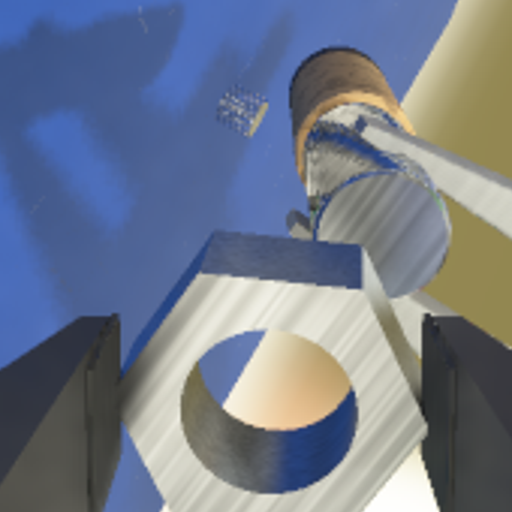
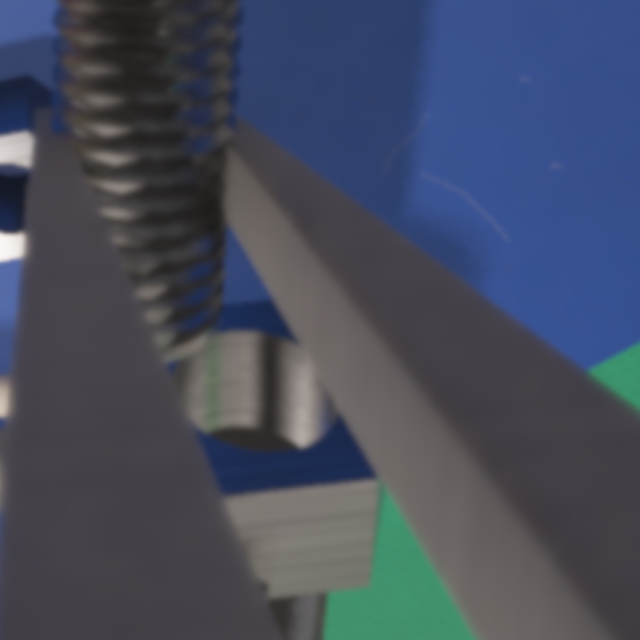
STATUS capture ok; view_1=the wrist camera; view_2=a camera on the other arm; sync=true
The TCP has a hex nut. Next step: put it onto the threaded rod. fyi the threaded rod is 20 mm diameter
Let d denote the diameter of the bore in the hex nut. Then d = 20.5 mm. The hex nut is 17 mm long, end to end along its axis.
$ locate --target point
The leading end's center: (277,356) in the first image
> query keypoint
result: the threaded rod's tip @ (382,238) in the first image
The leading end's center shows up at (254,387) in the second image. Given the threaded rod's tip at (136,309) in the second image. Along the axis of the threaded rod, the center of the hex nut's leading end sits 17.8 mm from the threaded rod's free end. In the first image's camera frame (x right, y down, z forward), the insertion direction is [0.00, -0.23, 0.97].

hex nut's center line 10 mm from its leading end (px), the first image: (272,388)
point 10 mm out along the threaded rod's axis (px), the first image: (388,259)
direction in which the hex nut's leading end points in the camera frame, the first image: [0.07, -0.25, 0.97]
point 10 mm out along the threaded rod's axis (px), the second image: (133,379)
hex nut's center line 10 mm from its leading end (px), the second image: (252,446)
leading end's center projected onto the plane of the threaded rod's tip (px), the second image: (264,269)
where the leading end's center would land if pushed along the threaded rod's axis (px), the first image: (277,310)

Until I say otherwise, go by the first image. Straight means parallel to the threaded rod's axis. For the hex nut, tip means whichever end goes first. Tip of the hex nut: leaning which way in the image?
Right

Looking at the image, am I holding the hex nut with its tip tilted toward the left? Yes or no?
No

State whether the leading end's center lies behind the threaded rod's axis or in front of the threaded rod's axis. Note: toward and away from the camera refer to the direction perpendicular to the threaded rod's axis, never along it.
behind

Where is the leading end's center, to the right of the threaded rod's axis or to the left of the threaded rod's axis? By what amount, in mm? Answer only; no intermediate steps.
left, 16.1 mm

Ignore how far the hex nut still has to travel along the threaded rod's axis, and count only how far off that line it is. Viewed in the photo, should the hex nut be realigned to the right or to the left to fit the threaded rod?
Right
